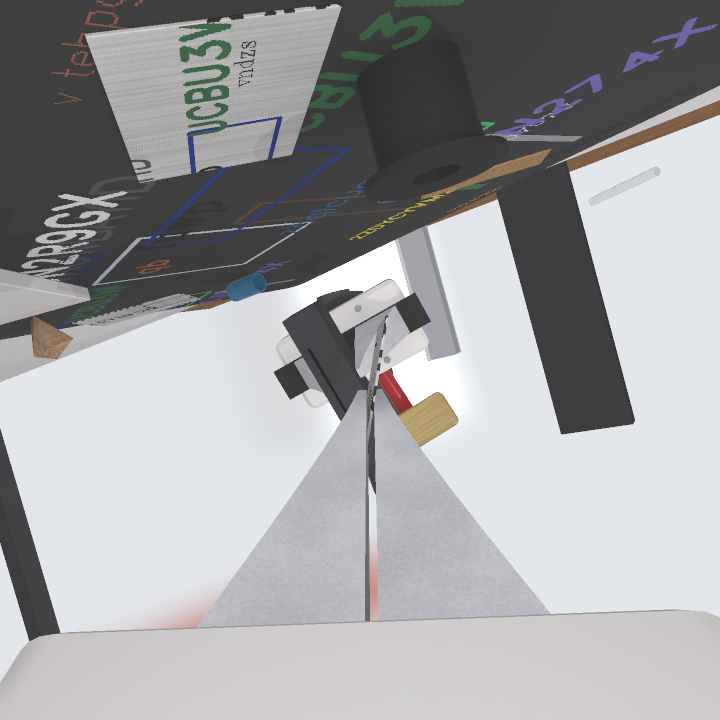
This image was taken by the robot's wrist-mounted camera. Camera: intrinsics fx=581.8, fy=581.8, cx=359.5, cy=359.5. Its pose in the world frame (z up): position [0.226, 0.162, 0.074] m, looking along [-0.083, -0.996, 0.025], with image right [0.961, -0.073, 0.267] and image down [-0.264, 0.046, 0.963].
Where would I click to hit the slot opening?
(337, 397)
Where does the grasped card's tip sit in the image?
(369, 386)
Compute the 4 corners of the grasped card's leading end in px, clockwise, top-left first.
(377, 330), (379, 331), (361, 442), (359, 441)
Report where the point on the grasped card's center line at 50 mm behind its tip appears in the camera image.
(371, 393)
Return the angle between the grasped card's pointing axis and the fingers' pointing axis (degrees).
23°
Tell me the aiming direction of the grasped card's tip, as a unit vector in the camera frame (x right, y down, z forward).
[0.00, -0.01, 1.00]
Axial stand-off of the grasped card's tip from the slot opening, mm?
Hard to tell from nearly end-on: about 2 to 31 mm. A look from the side would help.
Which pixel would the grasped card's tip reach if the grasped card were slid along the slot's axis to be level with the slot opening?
(369, 380)
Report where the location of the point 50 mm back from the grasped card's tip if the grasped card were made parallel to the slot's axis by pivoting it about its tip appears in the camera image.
(368, 416)
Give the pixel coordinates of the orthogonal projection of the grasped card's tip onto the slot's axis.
(335, 404)
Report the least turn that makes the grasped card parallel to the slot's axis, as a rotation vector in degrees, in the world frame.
[9, -1, 4]
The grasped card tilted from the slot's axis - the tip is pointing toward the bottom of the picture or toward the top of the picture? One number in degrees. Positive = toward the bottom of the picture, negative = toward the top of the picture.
10
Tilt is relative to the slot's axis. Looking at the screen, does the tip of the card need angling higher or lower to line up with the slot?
Higher
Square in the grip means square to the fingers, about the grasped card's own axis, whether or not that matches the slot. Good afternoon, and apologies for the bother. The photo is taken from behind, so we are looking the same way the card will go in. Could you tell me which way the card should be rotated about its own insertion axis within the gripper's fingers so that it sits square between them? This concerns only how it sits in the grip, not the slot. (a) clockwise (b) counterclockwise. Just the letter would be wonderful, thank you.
b
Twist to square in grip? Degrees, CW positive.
-12°
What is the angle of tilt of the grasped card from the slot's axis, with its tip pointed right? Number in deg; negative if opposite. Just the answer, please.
-1
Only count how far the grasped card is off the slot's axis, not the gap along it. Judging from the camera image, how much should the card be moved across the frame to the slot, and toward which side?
16 mm toward the left
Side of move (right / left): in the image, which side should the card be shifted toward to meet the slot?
Left
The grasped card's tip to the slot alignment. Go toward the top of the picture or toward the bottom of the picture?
Down
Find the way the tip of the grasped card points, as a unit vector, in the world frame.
[-0.08, -1.00, 0.02]
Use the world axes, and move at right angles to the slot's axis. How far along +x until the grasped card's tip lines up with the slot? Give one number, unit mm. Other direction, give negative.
-17
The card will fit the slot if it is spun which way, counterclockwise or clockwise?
counterclockwise
